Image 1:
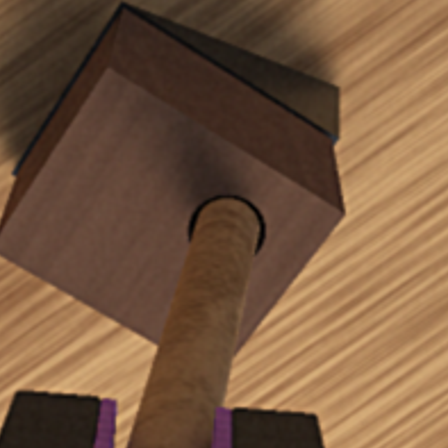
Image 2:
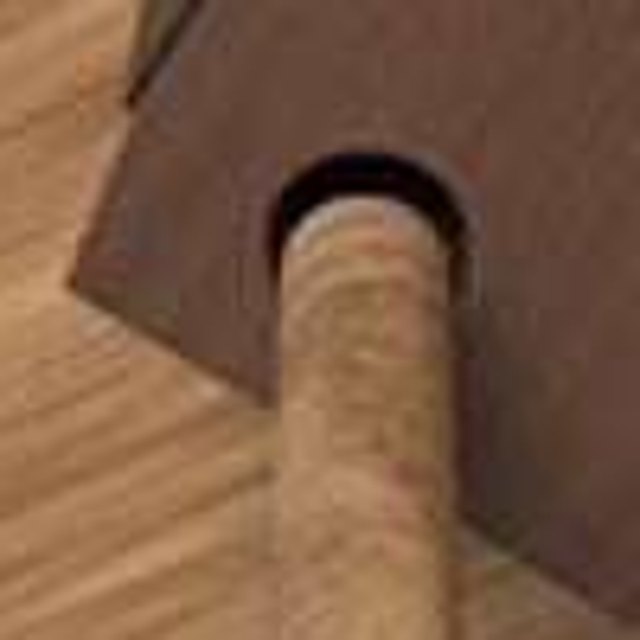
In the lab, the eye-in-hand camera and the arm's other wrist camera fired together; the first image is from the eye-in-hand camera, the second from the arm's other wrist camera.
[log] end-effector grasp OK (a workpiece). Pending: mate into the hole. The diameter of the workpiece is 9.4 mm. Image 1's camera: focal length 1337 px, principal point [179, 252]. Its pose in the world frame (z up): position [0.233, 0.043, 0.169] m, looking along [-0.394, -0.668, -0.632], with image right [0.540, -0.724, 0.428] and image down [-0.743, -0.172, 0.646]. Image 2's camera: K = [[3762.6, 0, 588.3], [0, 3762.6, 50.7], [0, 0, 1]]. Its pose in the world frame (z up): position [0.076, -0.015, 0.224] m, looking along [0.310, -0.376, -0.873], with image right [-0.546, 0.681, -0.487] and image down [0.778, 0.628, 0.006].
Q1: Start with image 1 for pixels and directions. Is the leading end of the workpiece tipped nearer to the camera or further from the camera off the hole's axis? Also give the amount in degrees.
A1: further, 3 deg

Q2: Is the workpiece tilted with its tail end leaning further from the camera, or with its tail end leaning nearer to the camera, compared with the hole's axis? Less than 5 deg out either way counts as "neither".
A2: neither

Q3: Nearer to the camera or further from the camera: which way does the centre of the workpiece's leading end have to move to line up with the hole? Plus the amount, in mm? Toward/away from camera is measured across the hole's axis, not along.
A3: further, 1.1 mm

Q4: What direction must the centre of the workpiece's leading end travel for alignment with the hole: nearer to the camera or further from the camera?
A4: further
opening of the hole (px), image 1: [227, 230]
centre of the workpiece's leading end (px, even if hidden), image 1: [228, 226]
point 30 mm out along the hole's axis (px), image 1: [226, 329]
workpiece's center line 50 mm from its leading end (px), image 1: [187, 386]
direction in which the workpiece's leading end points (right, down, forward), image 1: [0.13, -0.39, 0.91]
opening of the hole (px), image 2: [367, 246]
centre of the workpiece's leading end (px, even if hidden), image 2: [364, 267]
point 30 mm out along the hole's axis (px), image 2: [312, 482]
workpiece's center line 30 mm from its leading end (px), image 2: [365, 536]
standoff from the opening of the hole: 0.6 mm
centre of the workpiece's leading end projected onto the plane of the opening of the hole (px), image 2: [365, 262]
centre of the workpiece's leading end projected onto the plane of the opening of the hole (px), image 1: [228, 224]
